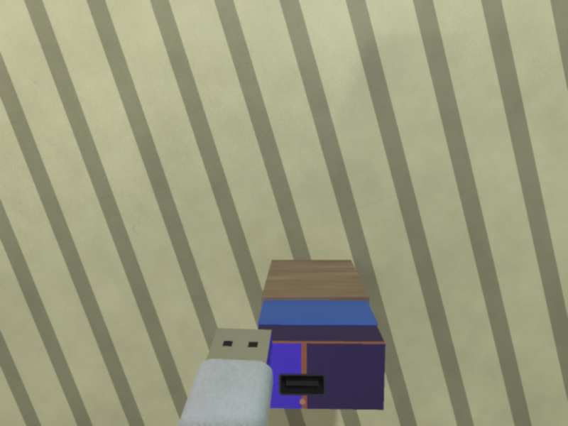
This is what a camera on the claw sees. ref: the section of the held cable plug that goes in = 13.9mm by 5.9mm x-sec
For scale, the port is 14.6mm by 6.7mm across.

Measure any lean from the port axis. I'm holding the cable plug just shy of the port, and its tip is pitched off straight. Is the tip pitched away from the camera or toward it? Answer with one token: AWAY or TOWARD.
TOWARD

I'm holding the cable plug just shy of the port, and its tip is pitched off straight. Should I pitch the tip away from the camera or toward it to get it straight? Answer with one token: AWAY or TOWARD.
AWAY

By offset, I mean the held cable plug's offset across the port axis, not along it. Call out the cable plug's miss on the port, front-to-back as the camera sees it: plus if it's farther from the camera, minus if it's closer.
-30 mm

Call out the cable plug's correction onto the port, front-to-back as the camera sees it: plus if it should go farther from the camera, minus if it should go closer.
+30 mm

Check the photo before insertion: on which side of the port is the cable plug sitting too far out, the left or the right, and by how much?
The left, 18 mm

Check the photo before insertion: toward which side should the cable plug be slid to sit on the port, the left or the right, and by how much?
The right, 18 mm

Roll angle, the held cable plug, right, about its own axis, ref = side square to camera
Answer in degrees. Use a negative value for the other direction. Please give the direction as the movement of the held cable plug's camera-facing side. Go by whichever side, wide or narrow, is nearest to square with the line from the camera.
-14.4
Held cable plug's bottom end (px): [245, 337]
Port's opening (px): [302, 384]
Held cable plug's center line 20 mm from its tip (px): [228, 407]
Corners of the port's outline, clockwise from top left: [280, 375], [323, 375], [323, 393], [280, 393]
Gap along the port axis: 28 mm
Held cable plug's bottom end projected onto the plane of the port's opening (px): [257, 296]
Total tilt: 16.7°
